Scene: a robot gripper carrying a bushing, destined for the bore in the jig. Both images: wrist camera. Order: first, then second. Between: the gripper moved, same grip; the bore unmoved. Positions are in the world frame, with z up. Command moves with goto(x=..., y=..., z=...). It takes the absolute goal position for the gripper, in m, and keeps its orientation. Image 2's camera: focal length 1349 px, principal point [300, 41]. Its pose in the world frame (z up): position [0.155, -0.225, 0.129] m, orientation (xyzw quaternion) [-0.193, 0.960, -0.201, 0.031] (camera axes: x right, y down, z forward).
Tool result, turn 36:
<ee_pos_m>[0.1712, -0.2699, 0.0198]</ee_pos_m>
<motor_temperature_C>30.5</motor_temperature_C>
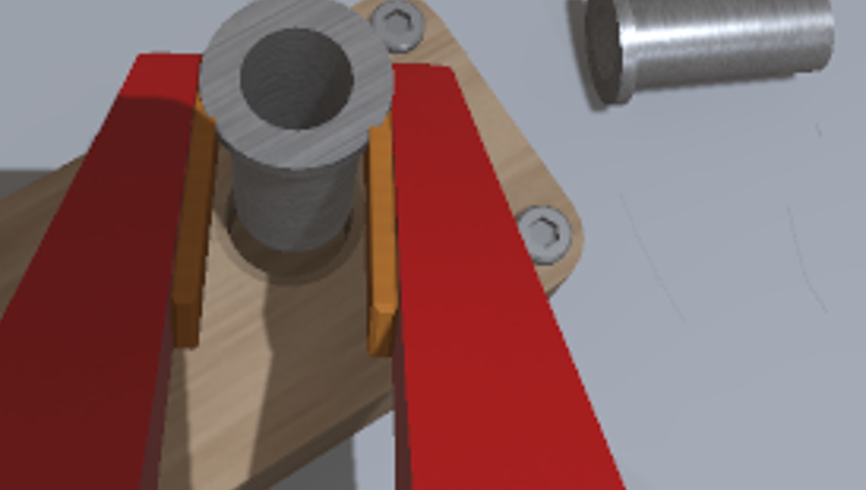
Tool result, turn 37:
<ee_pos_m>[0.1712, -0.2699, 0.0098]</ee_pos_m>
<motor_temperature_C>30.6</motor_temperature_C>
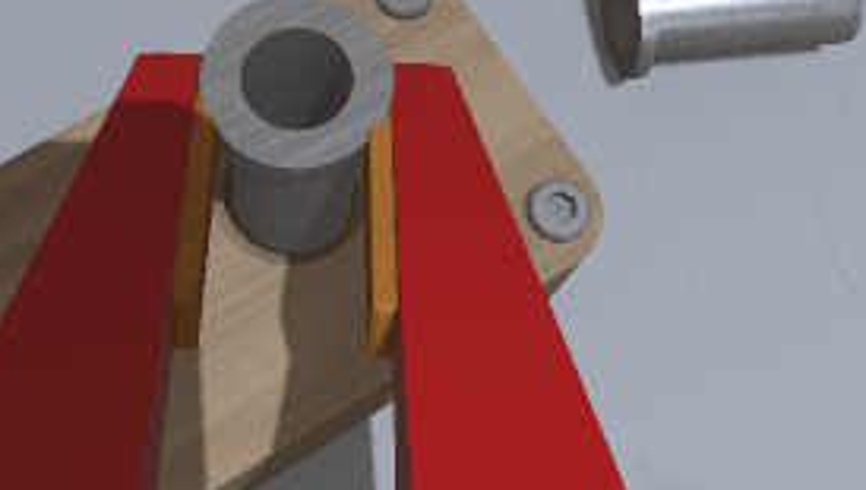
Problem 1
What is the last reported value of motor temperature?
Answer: 30.6 C
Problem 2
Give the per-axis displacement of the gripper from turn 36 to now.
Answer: [0.0000, 0.0000, -0.0100]
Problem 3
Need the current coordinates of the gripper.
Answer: [0.1712, -0.2699, 0.0098]
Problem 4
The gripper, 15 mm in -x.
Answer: goto(x=0.1562, y=-0.2699, z=0.0098)
